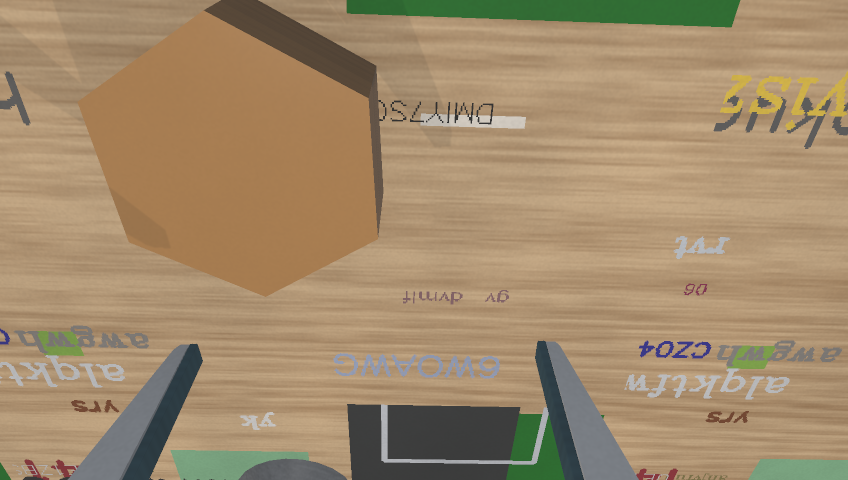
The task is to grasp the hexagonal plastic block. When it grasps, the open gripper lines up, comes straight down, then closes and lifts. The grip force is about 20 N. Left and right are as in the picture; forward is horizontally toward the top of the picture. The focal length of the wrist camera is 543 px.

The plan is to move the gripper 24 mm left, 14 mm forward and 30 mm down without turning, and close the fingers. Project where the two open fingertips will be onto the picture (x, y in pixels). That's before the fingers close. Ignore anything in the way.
(120, 204) and (406, 202)

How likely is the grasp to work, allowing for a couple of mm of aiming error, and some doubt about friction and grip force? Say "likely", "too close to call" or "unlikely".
likely

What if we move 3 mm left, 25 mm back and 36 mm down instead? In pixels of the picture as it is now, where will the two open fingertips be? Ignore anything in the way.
(255, 324) and (489, 322)

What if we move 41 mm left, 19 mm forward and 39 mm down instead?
(59, 164) and (334, 162)

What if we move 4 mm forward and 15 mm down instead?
(220, 284) and (525, 282)

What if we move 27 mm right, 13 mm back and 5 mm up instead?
(351, 419) and (676, 416)
